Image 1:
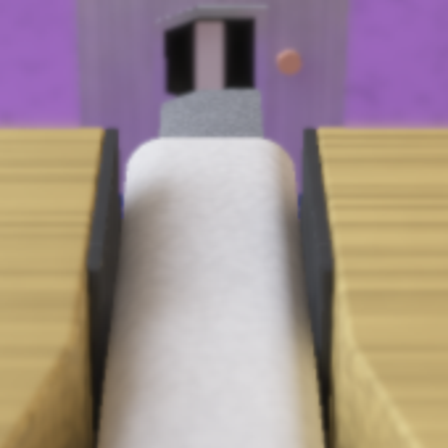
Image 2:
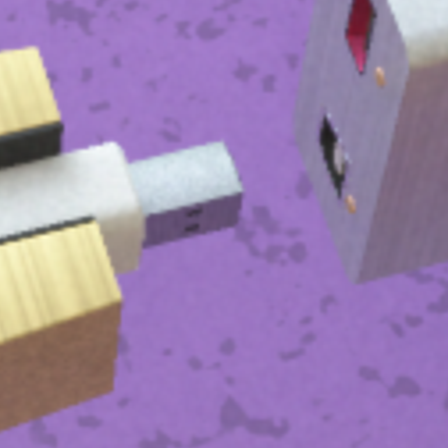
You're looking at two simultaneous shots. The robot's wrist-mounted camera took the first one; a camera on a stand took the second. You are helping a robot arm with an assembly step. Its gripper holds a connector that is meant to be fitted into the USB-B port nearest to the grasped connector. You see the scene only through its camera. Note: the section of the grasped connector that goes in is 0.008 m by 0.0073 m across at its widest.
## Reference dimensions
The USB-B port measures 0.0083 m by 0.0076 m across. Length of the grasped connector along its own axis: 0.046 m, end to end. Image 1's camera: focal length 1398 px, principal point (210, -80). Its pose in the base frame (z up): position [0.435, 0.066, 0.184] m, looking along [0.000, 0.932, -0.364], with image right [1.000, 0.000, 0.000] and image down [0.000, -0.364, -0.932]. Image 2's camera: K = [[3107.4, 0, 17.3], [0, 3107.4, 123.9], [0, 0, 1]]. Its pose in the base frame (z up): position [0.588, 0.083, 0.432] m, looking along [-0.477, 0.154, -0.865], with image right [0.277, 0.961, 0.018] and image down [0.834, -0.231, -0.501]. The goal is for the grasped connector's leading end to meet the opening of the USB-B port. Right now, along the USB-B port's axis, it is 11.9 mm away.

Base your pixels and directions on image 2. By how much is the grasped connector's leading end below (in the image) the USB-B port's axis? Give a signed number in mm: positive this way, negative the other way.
0.1
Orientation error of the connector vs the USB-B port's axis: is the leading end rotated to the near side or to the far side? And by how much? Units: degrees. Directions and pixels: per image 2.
0°
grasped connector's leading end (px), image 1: (210, 135)
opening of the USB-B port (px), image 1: (209, 61)
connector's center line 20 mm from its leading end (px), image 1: (210, 298)
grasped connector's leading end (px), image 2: (231, 180)
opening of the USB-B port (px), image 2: (332, 154)
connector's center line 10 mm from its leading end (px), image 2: (145, 201)
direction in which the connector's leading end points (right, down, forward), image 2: [0.96, -0.23, 0.15]
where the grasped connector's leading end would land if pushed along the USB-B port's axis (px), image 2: (332, 155)
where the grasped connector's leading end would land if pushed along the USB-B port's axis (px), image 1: (210, 62)
